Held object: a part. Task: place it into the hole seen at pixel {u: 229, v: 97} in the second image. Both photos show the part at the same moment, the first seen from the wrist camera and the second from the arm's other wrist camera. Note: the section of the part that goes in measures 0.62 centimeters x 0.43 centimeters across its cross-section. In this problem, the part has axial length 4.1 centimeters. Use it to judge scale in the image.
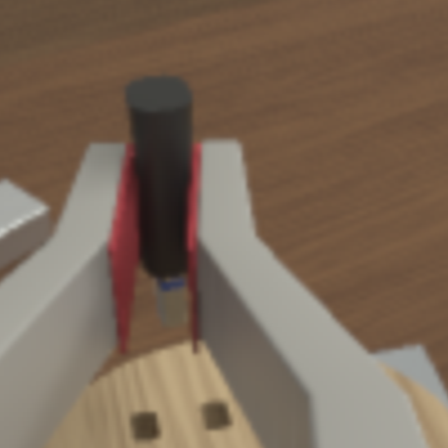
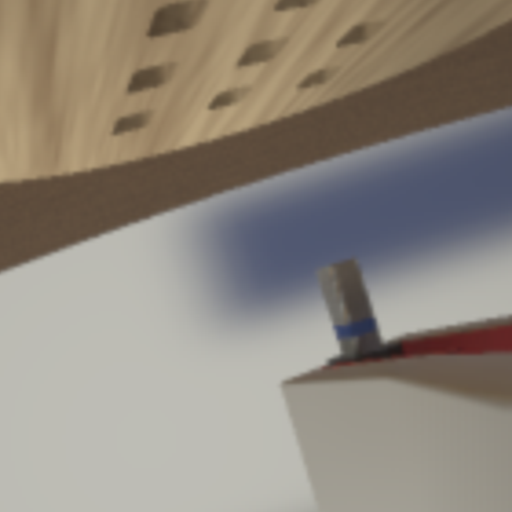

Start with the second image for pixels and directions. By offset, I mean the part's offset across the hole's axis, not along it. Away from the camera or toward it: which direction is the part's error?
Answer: Away from the camera.
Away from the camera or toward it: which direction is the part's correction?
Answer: Toward the camera.
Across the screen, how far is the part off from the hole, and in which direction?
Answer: 5.7 mm to the right
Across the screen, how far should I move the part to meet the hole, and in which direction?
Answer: 5.7 mm to the left
